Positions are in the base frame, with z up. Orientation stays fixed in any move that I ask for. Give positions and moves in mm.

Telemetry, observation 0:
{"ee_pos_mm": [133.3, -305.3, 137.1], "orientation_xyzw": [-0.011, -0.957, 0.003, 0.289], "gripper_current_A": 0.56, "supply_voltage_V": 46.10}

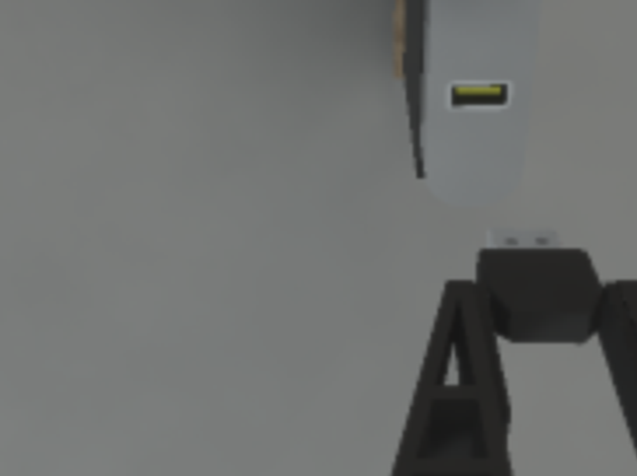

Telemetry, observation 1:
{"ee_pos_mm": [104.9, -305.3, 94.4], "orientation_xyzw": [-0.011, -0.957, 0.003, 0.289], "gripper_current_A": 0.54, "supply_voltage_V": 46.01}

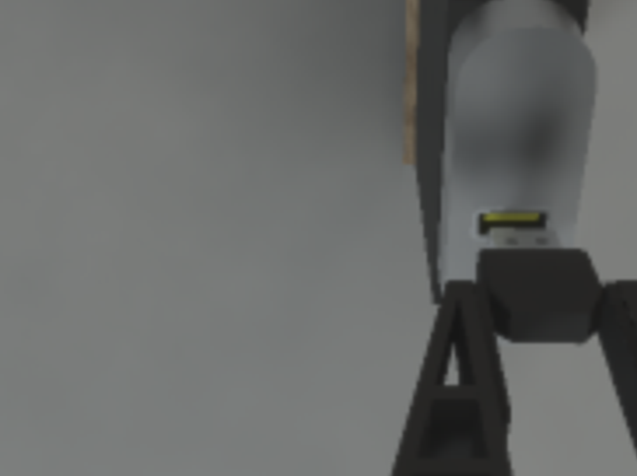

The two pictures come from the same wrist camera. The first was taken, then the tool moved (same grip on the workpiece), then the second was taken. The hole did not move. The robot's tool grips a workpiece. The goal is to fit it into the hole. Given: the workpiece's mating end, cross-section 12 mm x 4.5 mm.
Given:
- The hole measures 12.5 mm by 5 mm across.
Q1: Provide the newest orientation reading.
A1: [-0.011, -0.957, 0.003, 0.289]

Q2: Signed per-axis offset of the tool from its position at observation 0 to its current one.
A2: [-28.4, 0.0, -42.7]

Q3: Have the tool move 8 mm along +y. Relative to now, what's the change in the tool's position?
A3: [0.0, 8.0, 0.0]
